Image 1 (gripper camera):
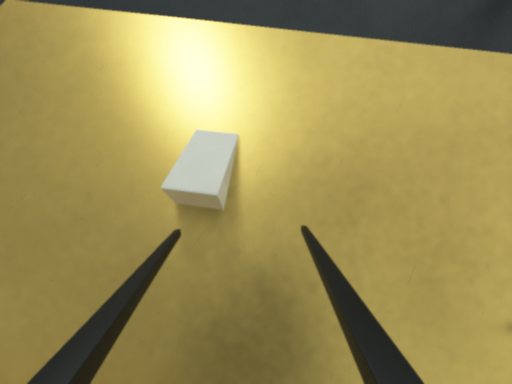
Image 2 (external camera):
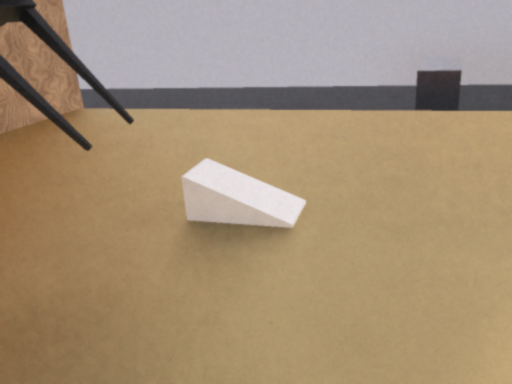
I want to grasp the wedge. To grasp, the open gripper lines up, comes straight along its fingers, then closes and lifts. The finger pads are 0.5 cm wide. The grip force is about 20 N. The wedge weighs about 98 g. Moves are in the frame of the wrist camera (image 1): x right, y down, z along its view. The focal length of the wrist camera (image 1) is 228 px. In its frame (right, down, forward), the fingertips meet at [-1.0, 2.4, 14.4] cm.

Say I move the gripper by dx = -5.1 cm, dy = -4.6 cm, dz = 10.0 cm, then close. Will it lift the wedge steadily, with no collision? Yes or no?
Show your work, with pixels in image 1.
Open fingertips: [163, 172] and [234, 170]
Their height above the table: 1.0 cm
Way in: clear.
The fingers overlap it by 4.0 cm from their tips.
Width at the pads: 5.6 cm
Once gripped, the pads press on it about 10° from head-on.
Weight: about 98 g
Center of mass: [203, 172]
The pads can hold that.
Answer: Yes

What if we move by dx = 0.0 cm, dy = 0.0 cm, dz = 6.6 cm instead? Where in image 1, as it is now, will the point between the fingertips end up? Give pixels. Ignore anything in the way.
[245, 218]

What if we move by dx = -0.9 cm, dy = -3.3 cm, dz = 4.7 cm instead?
[233, 181]

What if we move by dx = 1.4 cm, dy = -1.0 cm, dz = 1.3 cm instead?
[262, 212]

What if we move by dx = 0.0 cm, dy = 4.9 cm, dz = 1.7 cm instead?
[242, 295]
